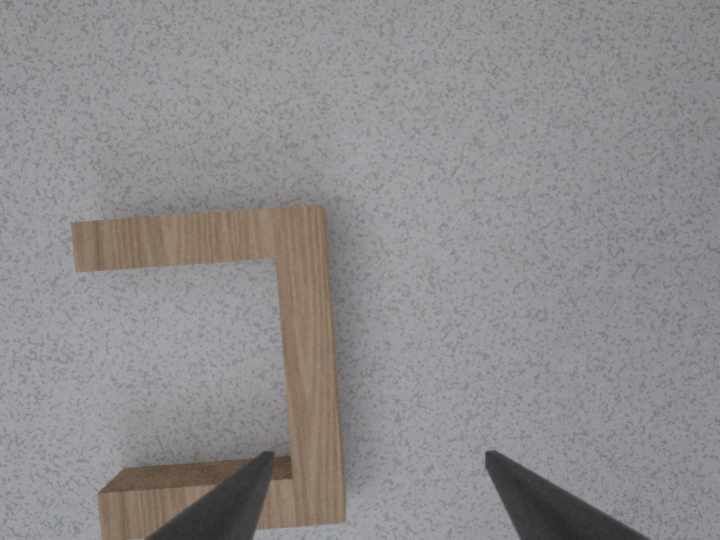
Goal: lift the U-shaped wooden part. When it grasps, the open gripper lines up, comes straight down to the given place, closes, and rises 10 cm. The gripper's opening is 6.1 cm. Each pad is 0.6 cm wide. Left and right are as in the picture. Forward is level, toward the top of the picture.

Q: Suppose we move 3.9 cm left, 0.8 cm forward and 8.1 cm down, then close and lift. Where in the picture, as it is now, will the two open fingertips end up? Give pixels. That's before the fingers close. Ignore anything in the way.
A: [220, 362] and [352, 362]

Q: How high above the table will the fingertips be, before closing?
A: 0.4 cm

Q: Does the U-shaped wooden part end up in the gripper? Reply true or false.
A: true

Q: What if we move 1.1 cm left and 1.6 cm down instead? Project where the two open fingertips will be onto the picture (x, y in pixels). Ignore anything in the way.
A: [247, 437] and [435, 436]

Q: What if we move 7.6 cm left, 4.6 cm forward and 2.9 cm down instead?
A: [66, 292] and [243, 292]

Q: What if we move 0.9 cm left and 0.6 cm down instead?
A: [250, 450] and [451, 449]

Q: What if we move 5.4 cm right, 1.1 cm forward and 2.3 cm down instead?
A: [445, 395] and [623, 394]
